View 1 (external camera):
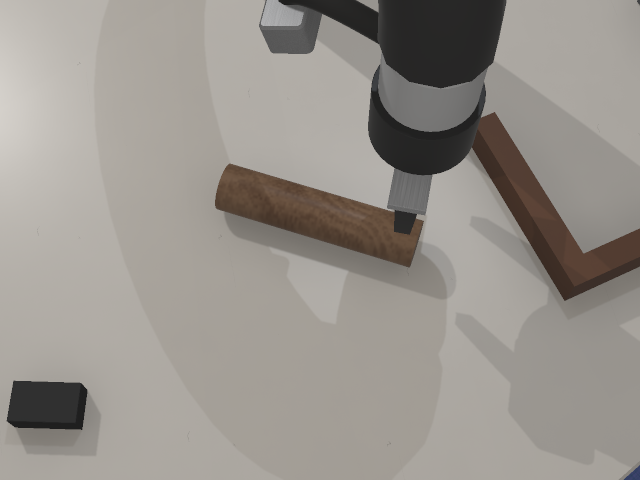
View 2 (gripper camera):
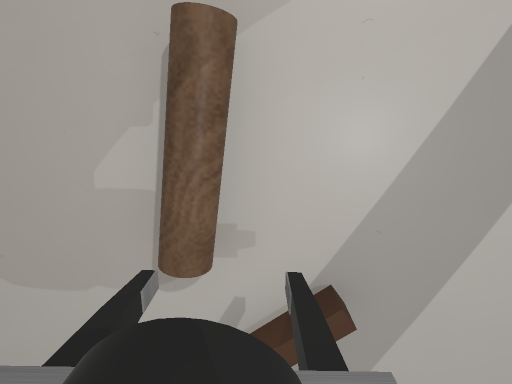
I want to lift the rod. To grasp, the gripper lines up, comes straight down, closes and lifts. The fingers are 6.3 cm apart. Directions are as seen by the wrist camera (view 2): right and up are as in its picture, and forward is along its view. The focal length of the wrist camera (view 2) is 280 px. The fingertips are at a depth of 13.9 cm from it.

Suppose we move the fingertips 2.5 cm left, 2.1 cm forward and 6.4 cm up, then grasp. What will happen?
It's held firmly, and lifts cleanly.
